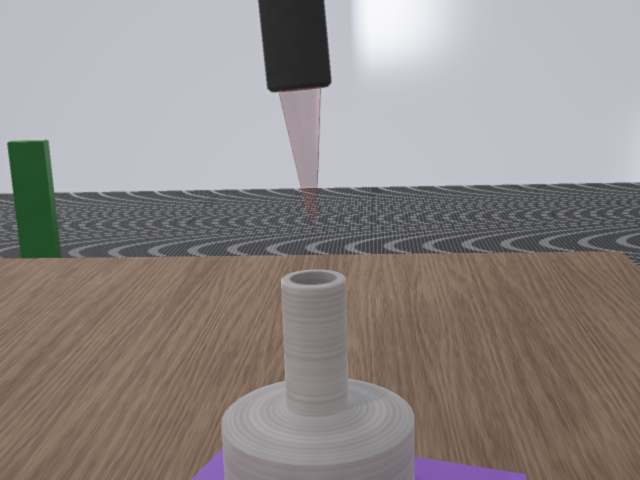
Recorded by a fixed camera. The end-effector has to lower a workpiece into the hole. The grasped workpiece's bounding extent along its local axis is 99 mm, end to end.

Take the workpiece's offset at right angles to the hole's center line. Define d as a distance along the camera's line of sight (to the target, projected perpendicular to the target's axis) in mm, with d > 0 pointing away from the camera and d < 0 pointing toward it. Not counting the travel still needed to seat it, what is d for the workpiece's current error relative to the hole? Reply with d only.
8

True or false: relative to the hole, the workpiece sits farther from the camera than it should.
True

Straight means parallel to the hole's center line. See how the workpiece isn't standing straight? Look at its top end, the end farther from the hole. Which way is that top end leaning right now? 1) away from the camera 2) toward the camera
1

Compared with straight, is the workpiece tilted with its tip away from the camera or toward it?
It's tilted with its tip toward the camera.

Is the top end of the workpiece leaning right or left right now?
Left
